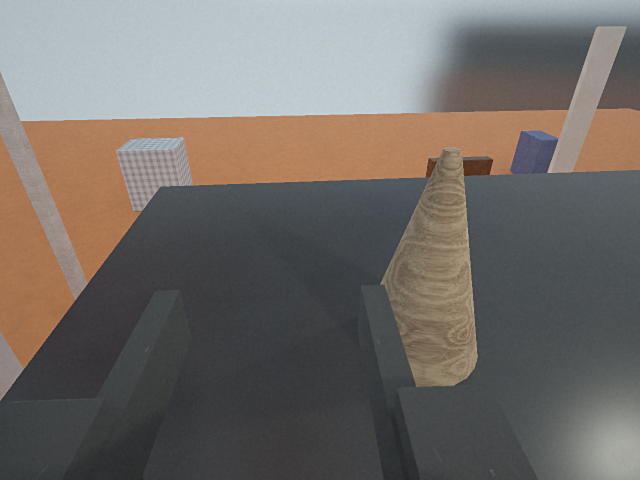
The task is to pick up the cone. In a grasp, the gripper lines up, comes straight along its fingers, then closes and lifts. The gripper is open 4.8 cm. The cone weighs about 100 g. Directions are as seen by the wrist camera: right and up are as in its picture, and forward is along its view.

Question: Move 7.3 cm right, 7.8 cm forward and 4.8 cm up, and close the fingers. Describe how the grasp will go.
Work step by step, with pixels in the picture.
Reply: Open fingertips: (392, 184) and (487, 182)
Their height above the table: 9.8 cm
Way in: clear.
The fingers overlap it by 2.1 cm from their tips.
Width at the pads: 2.2 cm
Once gripped, the pads press on it about 15° from head-on.
Weight: about 100 g
Center of mass: (424, 297)
The pads can hold that.
Answer: It's held firmly, and lifts cleanly.

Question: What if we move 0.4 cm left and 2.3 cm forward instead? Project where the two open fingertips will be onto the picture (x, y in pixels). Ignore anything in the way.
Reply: (199, 297) and (339, 293)

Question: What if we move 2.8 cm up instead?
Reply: (187, 211) and (358, 208)
